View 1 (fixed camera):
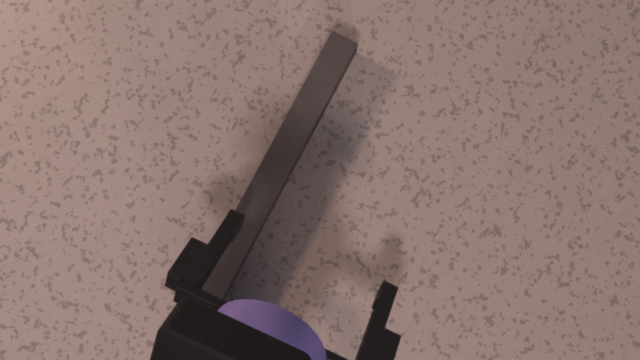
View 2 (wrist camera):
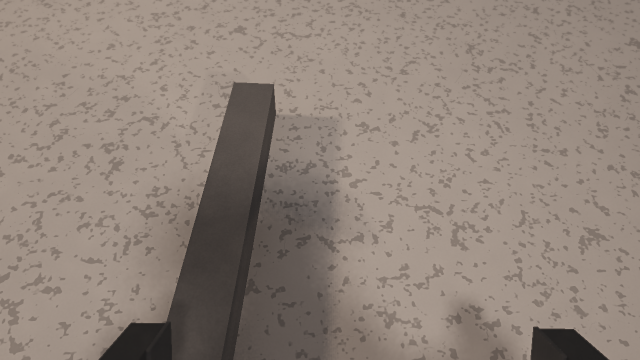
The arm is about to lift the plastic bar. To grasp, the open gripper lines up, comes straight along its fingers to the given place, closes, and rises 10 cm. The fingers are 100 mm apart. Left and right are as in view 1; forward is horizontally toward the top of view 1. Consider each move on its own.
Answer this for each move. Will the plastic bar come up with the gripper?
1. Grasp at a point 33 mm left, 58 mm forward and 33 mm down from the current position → Yes.
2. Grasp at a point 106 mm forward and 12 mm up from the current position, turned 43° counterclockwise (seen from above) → No.
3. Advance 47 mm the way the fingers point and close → No.
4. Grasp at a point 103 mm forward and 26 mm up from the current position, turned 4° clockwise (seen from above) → No.
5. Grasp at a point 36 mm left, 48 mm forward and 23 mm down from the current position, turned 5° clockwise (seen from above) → Yes.
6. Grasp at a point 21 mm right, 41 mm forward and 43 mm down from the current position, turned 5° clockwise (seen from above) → No.
